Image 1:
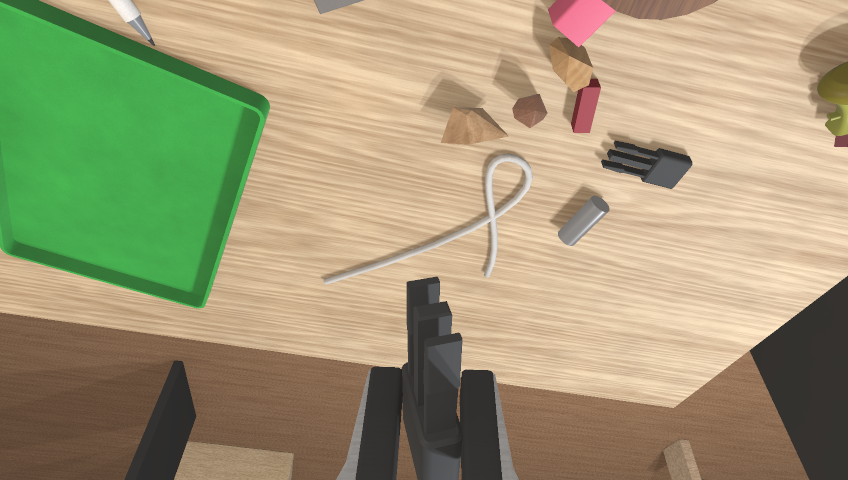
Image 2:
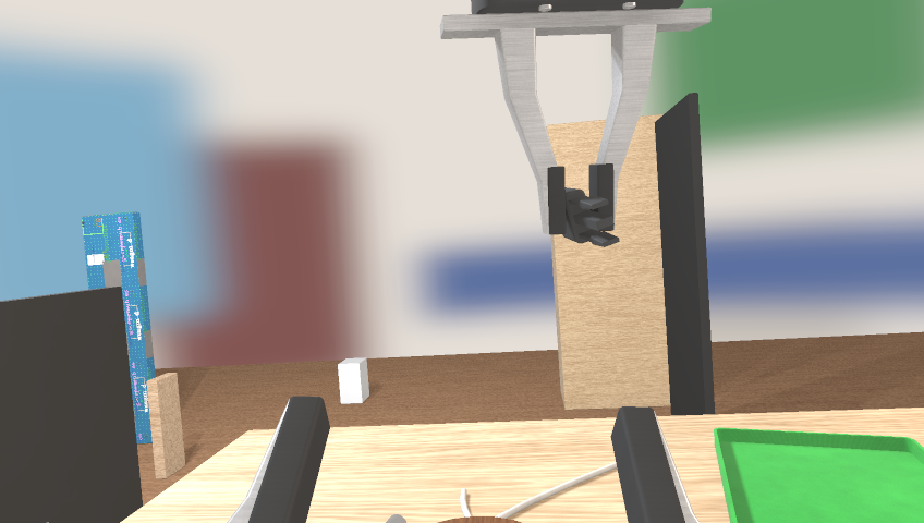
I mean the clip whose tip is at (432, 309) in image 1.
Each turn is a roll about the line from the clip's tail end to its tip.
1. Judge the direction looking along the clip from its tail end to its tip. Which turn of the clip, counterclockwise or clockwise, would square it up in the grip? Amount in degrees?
counterclockwise, 16°
